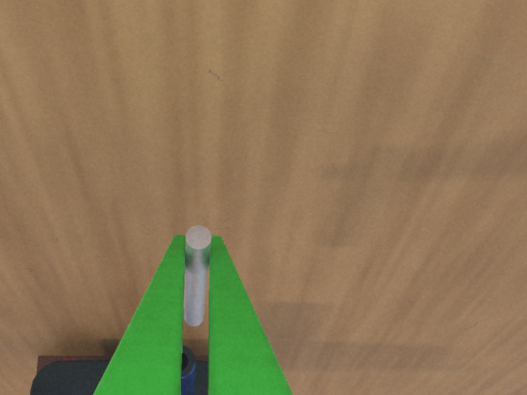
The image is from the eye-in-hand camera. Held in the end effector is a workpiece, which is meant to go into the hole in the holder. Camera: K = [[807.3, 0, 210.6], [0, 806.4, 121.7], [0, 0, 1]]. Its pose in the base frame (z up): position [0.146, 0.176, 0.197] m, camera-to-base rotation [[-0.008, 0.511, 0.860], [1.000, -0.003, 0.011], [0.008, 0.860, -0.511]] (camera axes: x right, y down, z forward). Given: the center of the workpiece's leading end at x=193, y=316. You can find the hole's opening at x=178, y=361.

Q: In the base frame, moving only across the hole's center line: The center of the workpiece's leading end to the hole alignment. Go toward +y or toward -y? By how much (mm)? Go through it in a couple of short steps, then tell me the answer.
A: Move to the right ≈ -3.9 mm, along [0.02, 1.00, 0.01]
Move toward the bottom of the picture ≈ -0.4 mm, along [0.00, -0.01, 1.00]
y: -3.9 × 1.0 + -0.4 × -0.01 = -3.9 mm
So: -y, 3.9 mm

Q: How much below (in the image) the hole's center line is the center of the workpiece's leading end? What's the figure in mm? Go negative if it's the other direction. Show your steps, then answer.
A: Leading end at x=193, y=316, hole at x=178, y=361
Gap along the axis ≈ 43.9 mm
Pushed straight in, it lands at x=192, y=362
Its miss has a component of 1.4 px toward the bottom of the picture
Scale that way ≈ 3.53 px/mm
Offset = 1.4 / 3.53 = 0.4 mm
So: 0.4

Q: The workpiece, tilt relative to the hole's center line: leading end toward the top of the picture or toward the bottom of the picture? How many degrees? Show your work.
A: Leading end at x=193, y=316
50 mm back along its center line: x=198, y=240
If it were straight, that would be at x=196, y=235
The difference has a component of 5.1 px toward the bottom of the picture
At about 5.0 px/mm, that's 5.1 / 5.0 = 1.0 mm
Its rear end leans asin(1.0 / 50) = 1° that way, so its leading end points toward the top of the picture
So: up, 1°

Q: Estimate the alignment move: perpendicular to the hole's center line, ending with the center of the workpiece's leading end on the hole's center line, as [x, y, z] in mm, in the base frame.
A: [-0.1, -3.9, -0.4]

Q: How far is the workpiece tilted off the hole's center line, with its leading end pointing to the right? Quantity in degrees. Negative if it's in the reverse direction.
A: 0

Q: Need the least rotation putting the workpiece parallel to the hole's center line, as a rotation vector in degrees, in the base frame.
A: [0, -1, 0]

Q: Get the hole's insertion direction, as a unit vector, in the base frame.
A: [1.00, -0.02, 0.00]
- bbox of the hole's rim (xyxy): [169, 351, 188, 371]
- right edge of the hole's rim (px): x=188, y=361
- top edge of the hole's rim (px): x=178, y=351
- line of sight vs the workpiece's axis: 16°
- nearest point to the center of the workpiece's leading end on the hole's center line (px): x=177, y=314
